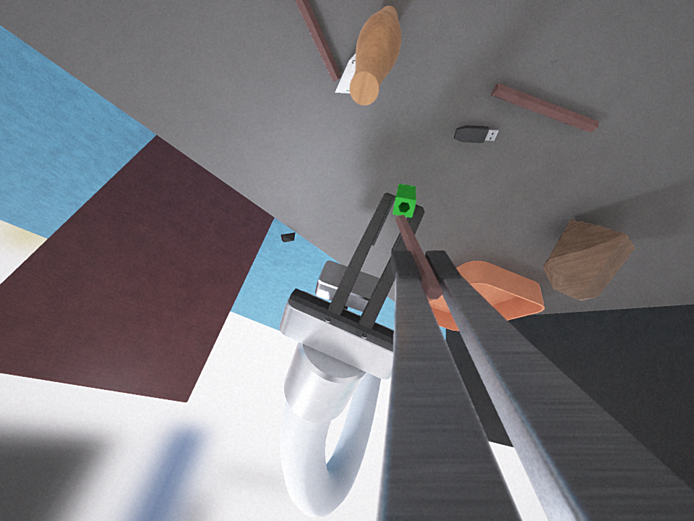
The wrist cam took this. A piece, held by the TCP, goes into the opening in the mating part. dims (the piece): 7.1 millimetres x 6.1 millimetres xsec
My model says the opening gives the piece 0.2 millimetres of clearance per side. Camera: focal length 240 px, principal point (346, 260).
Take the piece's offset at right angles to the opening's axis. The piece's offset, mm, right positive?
-1.4 mm
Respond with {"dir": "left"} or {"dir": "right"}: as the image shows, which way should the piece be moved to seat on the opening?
{"dir": "right"}
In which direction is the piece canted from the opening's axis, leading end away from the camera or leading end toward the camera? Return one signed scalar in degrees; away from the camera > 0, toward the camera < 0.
-1
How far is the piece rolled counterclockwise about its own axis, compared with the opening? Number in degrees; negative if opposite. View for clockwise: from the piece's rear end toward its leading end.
6
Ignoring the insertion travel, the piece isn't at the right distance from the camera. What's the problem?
It's too far from the camera.
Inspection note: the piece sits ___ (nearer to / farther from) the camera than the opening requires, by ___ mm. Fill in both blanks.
Farther from, 6.0 mm
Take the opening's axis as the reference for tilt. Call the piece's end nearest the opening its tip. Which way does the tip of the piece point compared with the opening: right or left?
Left
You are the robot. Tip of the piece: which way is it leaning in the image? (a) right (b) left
b
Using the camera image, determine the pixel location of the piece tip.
(400, 219)
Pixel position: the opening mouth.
(404, 207)
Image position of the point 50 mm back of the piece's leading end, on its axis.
(420, 263)
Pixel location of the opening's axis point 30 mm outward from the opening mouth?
(402, 226)
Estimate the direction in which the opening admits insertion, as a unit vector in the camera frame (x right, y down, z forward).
[0.23, -0.52, 0.82]
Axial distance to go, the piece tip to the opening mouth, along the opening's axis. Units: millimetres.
5.3 mm
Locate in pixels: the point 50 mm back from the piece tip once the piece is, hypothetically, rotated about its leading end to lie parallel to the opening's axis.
(396, 261)
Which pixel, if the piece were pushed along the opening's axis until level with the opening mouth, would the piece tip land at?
(401, 216)
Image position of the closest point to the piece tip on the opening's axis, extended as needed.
(403, 210)
